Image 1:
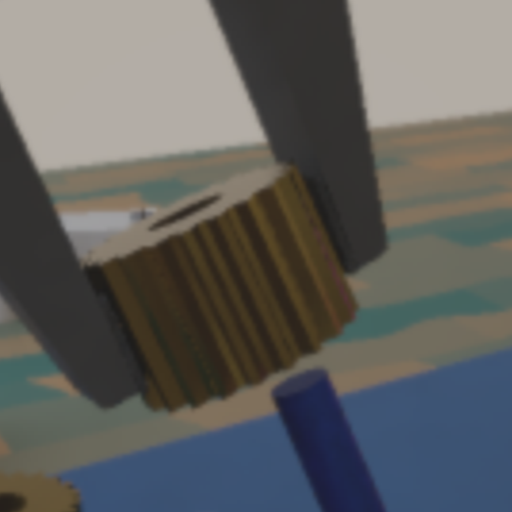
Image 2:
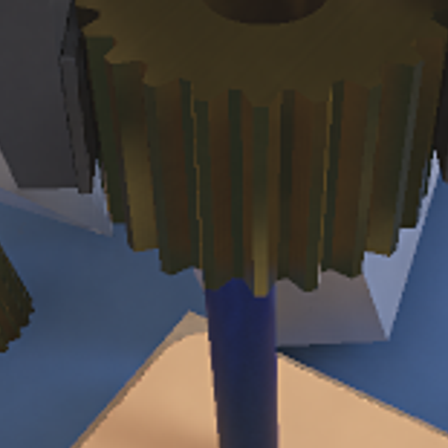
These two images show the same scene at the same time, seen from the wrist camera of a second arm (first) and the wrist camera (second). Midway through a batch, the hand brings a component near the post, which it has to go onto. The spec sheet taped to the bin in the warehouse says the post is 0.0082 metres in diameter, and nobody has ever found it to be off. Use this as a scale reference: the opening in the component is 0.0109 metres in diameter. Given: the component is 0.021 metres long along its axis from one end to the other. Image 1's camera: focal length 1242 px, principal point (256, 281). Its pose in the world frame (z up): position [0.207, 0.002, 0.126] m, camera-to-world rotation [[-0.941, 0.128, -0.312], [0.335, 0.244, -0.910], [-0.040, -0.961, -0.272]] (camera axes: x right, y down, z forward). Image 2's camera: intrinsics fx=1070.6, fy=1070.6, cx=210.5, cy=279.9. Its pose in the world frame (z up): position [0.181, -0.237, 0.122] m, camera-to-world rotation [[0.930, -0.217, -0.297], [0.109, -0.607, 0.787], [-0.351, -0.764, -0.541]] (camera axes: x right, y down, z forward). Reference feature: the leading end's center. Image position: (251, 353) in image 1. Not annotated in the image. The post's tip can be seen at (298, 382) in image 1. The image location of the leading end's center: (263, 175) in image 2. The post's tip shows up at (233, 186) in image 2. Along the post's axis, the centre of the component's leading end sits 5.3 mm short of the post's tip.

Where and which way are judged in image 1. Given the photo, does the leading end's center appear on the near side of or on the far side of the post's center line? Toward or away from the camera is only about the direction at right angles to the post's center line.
Far side

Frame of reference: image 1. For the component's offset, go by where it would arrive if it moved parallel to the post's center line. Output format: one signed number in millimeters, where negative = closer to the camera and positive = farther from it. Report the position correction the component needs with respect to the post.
-3.2

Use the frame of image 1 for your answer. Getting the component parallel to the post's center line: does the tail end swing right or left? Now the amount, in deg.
Right, 1.5 degrees

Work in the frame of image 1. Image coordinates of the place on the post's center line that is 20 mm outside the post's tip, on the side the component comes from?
(239, 244)

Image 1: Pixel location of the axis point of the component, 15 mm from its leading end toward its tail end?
(204, 253)

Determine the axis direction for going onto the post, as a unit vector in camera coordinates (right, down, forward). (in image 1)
[0.39, 0.90, 0.19]

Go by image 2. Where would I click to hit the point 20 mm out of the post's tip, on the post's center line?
(224, 23)

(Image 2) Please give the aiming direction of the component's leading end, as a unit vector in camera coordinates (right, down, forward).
[0.03, 0.67, 0.74]

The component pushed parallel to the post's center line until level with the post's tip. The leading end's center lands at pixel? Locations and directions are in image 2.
(264, 214)

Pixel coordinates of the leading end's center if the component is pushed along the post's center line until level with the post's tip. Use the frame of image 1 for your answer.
(266, 388)

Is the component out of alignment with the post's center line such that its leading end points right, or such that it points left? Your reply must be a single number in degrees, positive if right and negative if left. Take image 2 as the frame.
-1.5
